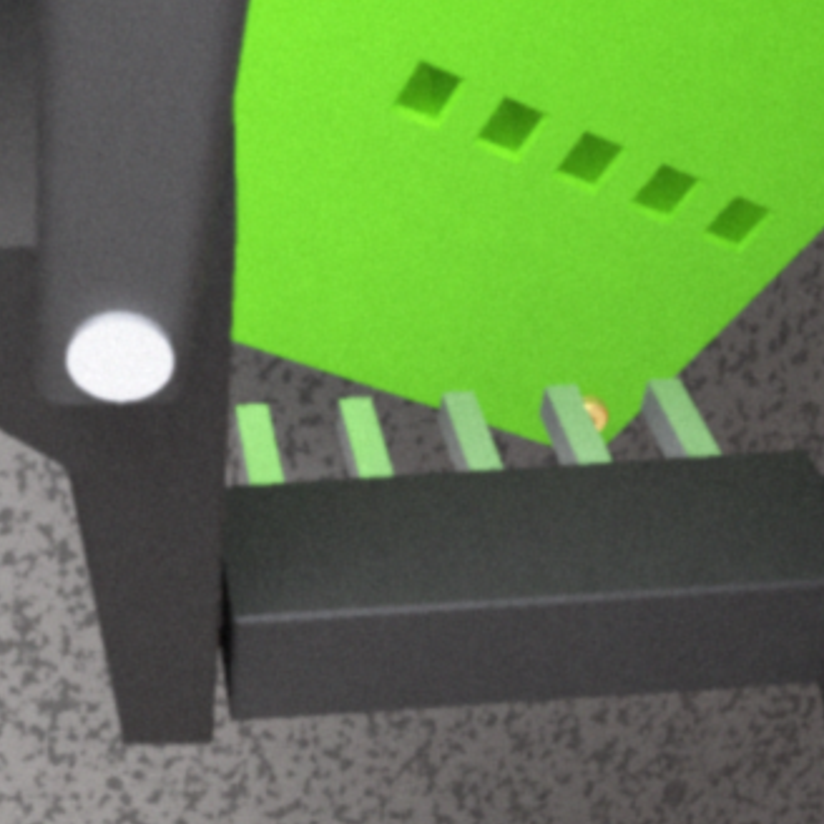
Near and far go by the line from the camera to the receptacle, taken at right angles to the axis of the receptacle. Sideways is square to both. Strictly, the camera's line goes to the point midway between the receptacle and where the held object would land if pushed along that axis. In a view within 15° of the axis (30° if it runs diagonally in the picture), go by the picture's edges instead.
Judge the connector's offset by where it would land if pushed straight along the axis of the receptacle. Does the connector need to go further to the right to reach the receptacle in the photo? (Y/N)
Y
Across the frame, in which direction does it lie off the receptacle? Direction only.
left
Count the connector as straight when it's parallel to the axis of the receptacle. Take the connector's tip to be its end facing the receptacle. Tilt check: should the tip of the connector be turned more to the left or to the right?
right
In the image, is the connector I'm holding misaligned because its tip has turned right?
No
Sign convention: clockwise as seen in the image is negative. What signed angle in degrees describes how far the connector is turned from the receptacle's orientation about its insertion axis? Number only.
23.7
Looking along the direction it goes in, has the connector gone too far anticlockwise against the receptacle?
Yes
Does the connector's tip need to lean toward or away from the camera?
It needs to lean toward the camera.
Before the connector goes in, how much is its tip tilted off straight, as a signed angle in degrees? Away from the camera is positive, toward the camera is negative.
+12.1°
